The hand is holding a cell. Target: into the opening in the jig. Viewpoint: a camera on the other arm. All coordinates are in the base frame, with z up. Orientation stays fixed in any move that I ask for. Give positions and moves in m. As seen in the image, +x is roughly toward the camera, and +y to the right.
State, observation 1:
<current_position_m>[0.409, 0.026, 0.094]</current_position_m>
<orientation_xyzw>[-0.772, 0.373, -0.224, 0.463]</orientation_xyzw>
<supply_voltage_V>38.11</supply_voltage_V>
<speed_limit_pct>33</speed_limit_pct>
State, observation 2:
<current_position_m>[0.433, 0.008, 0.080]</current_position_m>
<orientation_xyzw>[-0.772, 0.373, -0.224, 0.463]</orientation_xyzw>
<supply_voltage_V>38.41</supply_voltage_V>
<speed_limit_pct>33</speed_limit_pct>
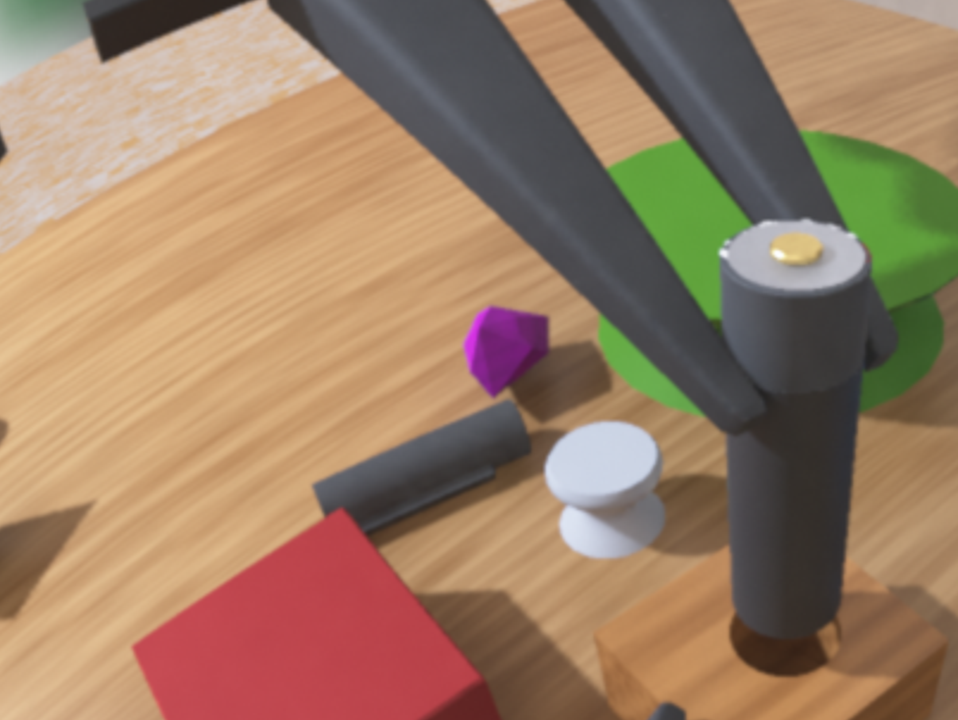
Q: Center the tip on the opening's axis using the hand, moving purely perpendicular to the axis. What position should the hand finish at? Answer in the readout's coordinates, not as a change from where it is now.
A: [0.433, 0.008, 0.080]

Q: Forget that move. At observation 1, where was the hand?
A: [0.409, 0.026, 0.094]

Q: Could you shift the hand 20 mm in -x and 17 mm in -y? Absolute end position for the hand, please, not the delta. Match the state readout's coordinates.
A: [0.413, -0.009, 0.080]
